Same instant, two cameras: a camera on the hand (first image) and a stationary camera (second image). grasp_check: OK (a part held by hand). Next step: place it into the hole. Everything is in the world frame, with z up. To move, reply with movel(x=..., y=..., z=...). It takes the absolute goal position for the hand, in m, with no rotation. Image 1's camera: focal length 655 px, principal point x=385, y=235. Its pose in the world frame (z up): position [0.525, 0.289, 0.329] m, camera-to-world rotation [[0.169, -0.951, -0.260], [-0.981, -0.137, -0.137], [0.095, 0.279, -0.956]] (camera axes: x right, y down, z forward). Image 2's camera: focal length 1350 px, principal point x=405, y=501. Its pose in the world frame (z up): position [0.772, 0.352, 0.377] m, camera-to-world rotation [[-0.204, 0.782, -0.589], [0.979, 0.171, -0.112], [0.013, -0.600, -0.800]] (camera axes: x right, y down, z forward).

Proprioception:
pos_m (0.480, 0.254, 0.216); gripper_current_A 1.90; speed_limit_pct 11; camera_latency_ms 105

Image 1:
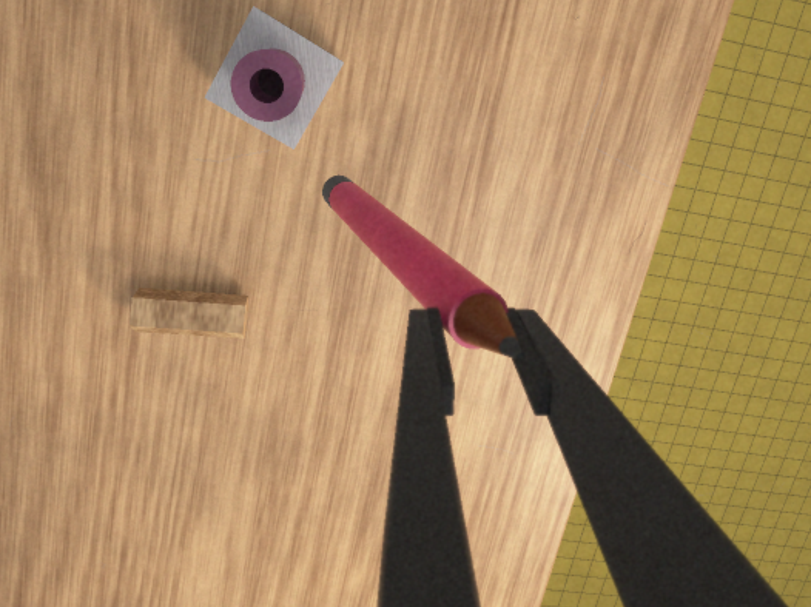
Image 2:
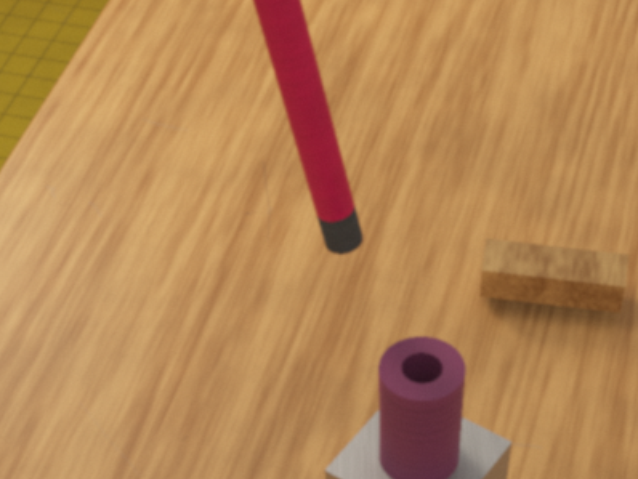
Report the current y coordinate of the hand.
0.254 m
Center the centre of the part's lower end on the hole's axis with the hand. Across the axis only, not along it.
movel(x=0.511, y=0.284, z=0.216)
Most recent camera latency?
105 ms
